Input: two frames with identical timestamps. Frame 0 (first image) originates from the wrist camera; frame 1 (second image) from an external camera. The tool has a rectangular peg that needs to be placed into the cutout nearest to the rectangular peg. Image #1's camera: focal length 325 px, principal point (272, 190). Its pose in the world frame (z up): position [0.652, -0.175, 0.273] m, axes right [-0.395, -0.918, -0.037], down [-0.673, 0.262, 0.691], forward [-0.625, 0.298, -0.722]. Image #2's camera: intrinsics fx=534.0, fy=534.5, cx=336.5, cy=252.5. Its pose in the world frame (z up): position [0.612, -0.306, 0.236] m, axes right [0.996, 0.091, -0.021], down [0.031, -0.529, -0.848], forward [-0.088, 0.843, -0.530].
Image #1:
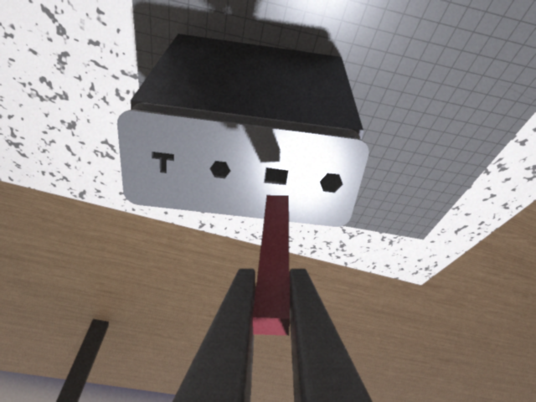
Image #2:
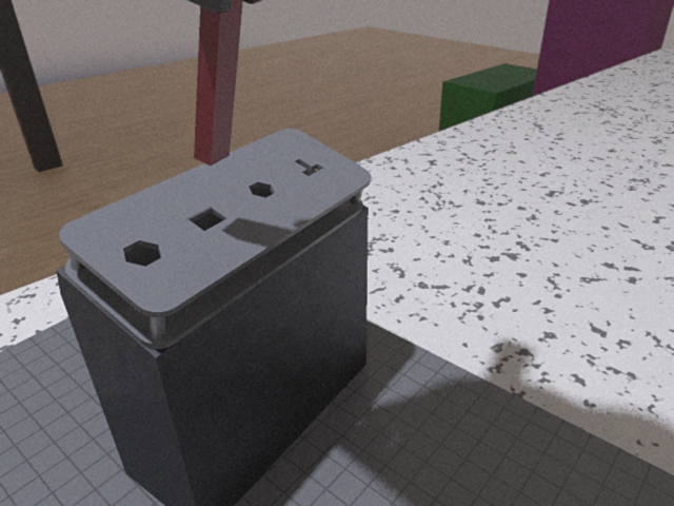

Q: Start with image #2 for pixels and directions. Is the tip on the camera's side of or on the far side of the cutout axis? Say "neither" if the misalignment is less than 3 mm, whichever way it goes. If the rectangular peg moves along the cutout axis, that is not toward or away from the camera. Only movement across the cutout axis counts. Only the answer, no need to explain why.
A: neither
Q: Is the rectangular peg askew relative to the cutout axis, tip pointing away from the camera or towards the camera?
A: Towards
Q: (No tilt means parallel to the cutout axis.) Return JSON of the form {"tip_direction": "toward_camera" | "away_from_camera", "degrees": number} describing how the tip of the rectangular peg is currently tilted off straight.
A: {"tip_direction": "toward_camera", "degrees": 3}
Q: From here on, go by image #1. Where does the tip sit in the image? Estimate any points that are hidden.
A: (277, 201)
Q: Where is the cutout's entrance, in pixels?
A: (276, 176)
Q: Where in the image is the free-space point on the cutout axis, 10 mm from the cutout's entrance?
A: (276, 184)
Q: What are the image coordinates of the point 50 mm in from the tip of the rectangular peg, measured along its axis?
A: (273, 276)
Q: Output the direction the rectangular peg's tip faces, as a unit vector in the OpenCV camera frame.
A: [0.04, -0.49, 0.87]
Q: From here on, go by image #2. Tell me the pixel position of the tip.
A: (211, 156)
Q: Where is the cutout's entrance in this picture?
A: (208, 218)
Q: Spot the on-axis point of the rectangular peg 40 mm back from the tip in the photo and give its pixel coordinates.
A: (219, 46)
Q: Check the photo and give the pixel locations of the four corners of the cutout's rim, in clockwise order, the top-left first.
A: (188, 218), (211, 206), (227, 217), (204, 230)
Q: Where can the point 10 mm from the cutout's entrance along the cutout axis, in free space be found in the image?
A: (209, 198)
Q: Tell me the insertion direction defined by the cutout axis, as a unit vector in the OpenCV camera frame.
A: [-0.21, 0.73, 0.65]
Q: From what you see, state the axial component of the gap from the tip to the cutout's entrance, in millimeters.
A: 29 mm
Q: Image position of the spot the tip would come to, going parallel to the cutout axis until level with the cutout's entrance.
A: (207, 218)
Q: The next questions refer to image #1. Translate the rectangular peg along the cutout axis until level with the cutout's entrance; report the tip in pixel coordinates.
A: (276, 176)
